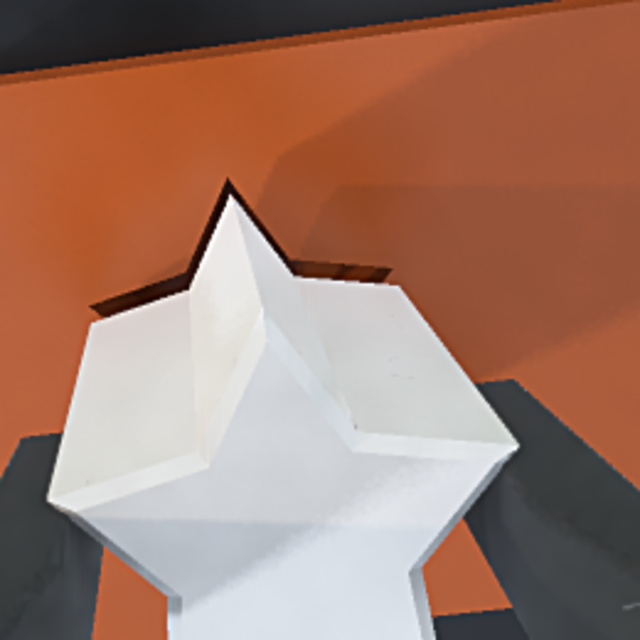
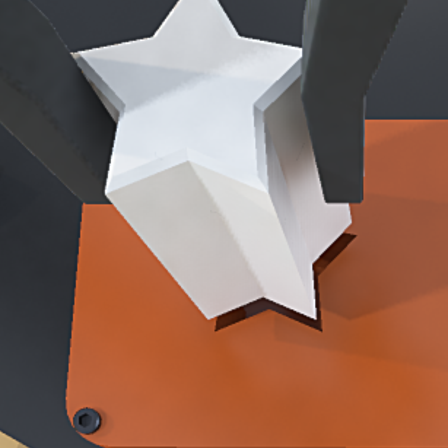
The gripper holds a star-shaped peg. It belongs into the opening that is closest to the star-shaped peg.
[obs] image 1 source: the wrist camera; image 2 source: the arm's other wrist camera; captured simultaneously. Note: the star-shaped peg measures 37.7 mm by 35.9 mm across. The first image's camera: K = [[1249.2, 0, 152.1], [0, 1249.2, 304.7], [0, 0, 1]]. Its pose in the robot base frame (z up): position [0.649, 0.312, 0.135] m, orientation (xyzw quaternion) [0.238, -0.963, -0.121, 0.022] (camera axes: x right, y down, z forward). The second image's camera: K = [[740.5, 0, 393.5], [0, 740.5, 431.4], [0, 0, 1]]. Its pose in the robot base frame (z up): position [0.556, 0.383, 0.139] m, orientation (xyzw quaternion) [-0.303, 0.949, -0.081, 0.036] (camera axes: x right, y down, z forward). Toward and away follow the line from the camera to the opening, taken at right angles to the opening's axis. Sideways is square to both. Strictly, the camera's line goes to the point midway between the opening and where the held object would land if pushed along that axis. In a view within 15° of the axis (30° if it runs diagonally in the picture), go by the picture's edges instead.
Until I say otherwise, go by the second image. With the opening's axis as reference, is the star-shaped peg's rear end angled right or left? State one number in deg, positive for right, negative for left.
0.0
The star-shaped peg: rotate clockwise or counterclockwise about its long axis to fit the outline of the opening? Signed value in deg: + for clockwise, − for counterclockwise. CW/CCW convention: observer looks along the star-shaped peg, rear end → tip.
0.0
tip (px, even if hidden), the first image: (248, 349)
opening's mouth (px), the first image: (245, 334)
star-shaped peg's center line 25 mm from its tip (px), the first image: (262, 416)
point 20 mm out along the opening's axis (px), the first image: (255, 381)
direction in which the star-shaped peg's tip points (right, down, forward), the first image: [0.02, -0.24, 0.97]
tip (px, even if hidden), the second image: (266, 251)
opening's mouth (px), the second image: (271, 261)
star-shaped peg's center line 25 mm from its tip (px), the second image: (240, 195)
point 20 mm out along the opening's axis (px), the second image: (252, 221)
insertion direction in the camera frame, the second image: [0.02, 0.18, 0.98]
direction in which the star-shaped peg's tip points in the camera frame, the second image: [0.02, 0.18, 0.98]
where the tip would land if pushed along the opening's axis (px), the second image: (271, 262)
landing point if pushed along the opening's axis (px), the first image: (246, 336)
